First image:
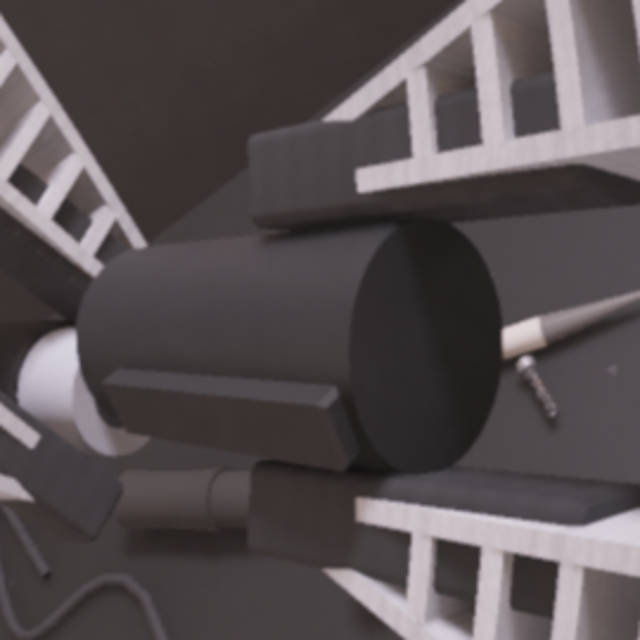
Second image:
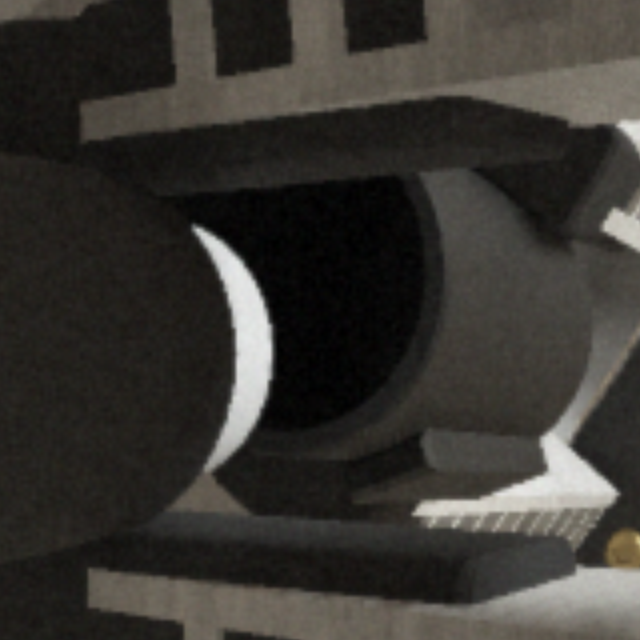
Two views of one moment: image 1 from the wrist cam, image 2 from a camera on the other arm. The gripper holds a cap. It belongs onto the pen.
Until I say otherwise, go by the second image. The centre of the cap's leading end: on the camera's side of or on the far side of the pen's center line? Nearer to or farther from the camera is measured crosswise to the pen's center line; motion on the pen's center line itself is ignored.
camera's side

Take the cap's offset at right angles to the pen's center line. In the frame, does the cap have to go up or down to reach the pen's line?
It has to go down in the frame.

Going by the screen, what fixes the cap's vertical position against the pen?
Bring it lower

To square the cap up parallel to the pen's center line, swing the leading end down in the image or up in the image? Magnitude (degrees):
4 degrees down

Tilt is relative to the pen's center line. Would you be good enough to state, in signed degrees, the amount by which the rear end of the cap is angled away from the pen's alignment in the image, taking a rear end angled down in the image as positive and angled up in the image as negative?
+4°
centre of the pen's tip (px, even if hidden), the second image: [194, 351]
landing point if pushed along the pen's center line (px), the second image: [280, 272]
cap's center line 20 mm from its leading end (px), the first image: [269, 342]
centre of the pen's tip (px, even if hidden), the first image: [157, 397]
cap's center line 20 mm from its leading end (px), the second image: [392, 303]
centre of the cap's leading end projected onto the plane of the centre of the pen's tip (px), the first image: [145, 338]
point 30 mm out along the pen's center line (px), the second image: [337, 347]
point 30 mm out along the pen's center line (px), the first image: [365, 412]
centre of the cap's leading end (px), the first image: [151, 338]
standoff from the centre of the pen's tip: 1 mm

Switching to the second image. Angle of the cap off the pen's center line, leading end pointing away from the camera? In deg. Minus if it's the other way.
4
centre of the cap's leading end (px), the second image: [285, 273]

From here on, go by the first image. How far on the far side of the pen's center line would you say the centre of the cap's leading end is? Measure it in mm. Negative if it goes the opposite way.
-2

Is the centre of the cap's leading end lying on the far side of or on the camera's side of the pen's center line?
camera's side

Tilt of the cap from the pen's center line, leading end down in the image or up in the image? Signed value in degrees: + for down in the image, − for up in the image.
-1

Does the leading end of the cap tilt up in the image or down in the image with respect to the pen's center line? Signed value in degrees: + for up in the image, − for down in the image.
1
